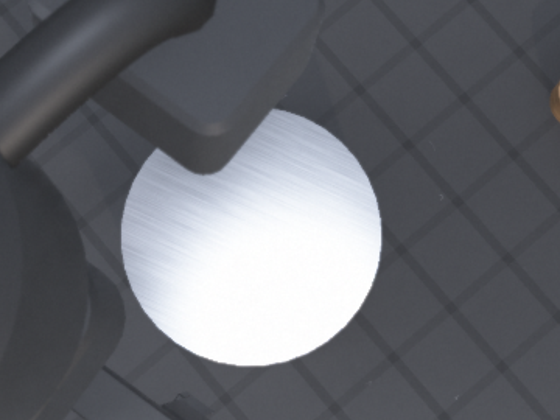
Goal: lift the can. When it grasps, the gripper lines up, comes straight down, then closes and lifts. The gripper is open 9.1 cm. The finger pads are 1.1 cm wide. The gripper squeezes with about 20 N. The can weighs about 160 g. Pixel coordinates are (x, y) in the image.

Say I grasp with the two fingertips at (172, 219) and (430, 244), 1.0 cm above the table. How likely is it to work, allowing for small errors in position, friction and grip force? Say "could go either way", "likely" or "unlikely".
unlikely
